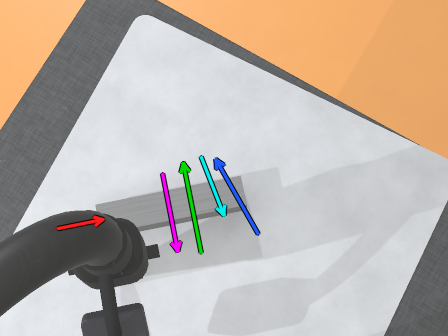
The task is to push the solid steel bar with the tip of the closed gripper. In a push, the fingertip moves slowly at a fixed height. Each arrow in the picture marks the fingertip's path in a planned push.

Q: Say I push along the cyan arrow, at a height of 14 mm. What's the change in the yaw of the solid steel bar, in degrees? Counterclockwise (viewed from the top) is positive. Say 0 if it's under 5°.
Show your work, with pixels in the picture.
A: The push goes from (201, 157) to (223, 214).
In the picture, it goes mostly down.
The center of mass is at (172, 207).
The push's line passes right of the center of mass.
Pushing down, right of the center of mass, turns it clockwise.
Answer: -29
